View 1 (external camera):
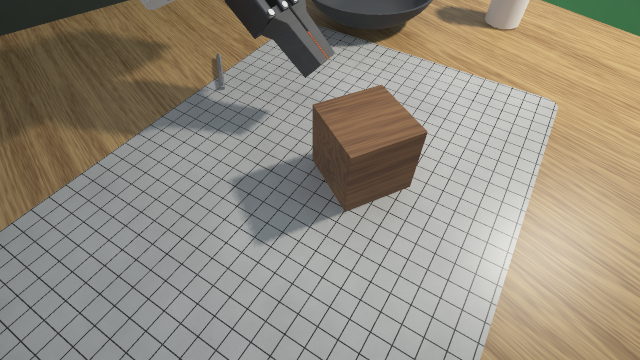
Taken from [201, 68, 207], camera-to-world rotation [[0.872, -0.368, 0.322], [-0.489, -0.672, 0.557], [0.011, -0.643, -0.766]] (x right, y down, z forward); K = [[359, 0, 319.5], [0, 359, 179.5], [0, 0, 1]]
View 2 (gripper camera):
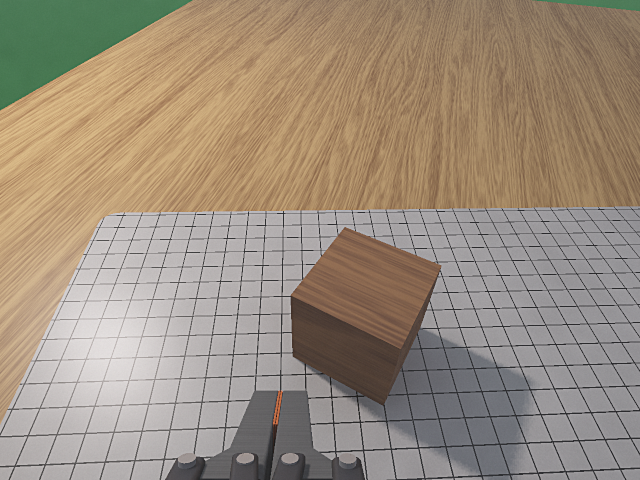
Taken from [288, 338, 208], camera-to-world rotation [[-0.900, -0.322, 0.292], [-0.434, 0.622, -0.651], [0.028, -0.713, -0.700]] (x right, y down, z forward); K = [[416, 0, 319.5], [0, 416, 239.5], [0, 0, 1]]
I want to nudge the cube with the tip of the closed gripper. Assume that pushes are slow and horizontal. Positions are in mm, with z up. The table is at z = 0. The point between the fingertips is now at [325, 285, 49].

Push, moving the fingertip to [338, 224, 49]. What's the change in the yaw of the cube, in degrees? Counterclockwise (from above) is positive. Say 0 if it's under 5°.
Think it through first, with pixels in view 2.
The push goes from [280, 420] to [319, 294].
In view 2, it goes mostly up.
The center of mass is at [363, 313]. Projected to the push's height, it's at [367, 287].
The push's line passes left of the center of mass.
Pushing up, left of the center of mass, turns it clockwise.
Answer: -20

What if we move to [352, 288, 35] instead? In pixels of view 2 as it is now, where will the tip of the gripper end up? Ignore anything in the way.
[221, 410]

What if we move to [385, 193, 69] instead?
[266, 198]

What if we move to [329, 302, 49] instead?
[245, 458]
